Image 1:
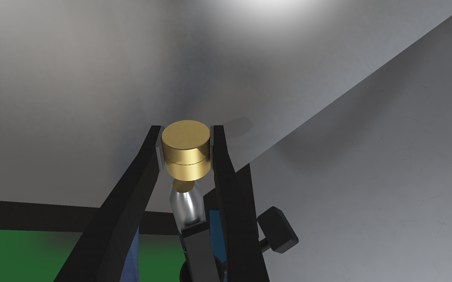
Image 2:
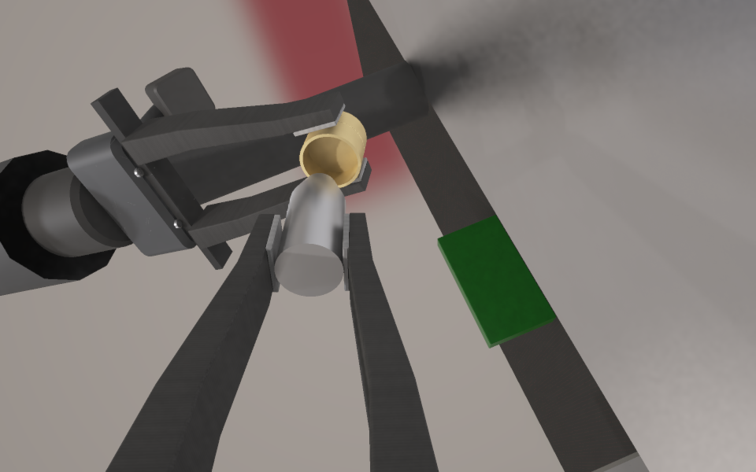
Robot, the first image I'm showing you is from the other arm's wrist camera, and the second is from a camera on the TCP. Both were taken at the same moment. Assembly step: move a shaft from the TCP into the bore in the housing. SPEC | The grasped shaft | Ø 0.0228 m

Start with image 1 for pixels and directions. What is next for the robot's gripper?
Swing the shaft's rear end 2 degrees left and 8 degrees to the near side, pivoting on its leading end. Shift the shaft 4.8 mm right and 3.5 mm to the far side. Then guide it straight in.
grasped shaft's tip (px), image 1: (183, 183)
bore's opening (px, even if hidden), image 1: (189, 164)
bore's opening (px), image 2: (330, 162)
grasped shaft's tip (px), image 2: (320, 187)
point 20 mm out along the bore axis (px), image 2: (322, 186)
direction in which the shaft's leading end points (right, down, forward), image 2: [-0.04, -0.58, 0.82]
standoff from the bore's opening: 12.9 mm
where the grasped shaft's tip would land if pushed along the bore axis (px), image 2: (325, 172)
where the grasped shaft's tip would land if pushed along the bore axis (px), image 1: (181, 169)
